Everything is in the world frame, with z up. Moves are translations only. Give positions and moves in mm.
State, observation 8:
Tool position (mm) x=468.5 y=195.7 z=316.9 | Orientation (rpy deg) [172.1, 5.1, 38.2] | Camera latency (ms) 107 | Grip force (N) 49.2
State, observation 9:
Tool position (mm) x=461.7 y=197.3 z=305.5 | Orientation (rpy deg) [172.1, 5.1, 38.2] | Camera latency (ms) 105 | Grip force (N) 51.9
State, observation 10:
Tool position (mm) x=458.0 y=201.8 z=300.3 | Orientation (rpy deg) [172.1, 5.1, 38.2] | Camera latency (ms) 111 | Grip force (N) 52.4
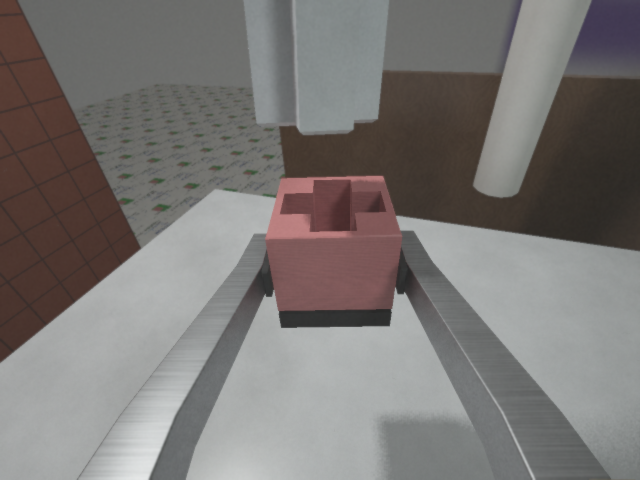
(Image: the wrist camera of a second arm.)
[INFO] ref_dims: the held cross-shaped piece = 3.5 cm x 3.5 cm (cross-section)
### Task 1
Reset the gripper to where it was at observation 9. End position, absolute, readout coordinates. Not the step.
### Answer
x=461.7 y=197.3 z=305.5
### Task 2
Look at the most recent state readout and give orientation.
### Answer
[172.1, 5.1, 38.2]
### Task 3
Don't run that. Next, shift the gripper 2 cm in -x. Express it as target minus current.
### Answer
x=-20.0 y=0.0 z=0.0
